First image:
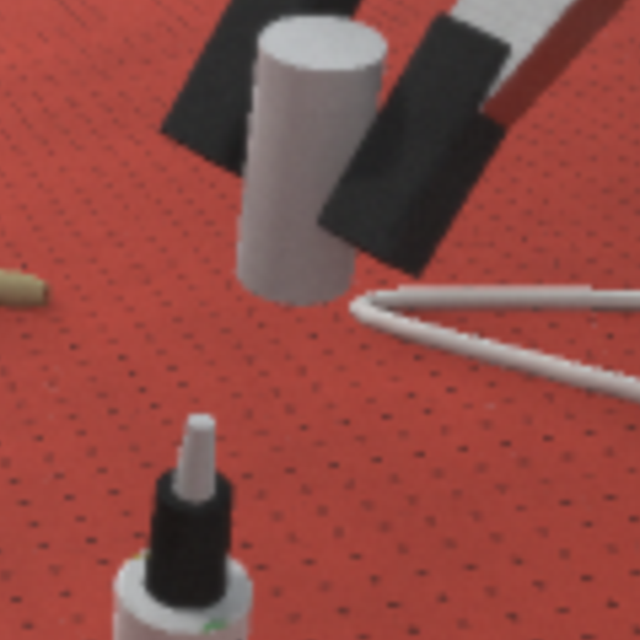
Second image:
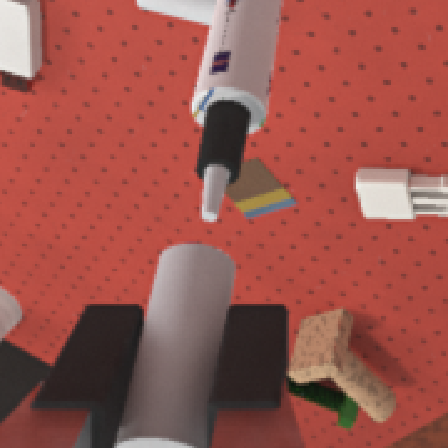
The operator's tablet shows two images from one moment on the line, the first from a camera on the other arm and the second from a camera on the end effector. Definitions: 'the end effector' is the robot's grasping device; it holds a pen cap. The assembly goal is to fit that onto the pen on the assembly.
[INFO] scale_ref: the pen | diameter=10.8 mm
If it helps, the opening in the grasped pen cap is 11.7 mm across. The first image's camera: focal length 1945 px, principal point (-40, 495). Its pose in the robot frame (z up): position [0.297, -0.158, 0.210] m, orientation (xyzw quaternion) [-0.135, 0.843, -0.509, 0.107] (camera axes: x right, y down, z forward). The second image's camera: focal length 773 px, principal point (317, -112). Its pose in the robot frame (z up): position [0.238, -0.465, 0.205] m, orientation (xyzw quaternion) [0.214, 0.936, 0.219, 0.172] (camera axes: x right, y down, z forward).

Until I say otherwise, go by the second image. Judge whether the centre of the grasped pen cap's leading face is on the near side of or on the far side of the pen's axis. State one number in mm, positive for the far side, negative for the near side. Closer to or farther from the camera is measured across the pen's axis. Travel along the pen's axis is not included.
-12

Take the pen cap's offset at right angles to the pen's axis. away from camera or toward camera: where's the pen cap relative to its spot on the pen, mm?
toward camera, 12 mm

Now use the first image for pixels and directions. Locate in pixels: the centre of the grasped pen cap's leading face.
(293, 276)

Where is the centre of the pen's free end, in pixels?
(201, 420)

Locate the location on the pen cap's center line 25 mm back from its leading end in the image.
(317, 82)

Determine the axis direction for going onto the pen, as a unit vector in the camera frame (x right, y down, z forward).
[0.00, 0.79, 0.62]

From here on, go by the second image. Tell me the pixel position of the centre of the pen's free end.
(209, 216)

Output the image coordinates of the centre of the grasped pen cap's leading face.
(198, 263)

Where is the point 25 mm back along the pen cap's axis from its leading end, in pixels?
(167, 421)

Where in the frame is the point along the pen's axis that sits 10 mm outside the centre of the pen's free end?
(200, 263)

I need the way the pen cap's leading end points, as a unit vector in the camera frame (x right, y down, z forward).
[0.06, -0.57, 0.82]

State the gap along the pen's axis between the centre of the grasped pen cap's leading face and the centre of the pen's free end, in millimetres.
17 mm

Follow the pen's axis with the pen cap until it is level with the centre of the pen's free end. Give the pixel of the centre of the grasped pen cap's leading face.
(213, 182)

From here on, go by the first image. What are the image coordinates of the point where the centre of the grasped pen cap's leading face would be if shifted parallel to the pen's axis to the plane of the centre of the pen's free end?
(279, 391)
